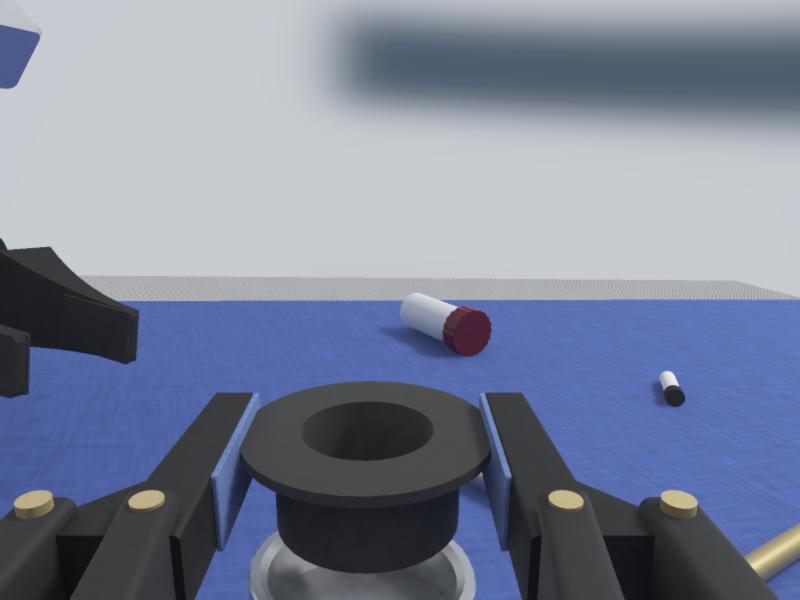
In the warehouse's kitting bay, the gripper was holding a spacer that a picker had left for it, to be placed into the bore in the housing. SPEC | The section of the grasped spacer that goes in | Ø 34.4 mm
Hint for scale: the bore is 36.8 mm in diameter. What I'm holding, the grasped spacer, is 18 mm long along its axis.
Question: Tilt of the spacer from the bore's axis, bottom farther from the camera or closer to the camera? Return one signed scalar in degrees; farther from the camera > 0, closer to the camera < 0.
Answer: 3
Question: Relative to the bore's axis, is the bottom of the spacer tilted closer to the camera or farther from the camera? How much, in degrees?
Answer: 3° farther
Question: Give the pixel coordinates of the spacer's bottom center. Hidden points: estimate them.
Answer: [368, 515]
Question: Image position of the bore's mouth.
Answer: [363, 566]
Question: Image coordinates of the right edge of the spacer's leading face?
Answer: [457, 514]
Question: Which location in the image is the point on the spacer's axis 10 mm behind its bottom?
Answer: [367, 468]
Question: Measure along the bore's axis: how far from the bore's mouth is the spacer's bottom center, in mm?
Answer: 11 mm
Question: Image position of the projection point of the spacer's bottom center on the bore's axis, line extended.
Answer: [366, 515]
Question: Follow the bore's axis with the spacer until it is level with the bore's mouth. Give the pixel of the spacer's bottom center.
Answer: [365, 566]
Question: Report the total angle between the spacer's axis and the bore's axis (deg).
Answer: 5
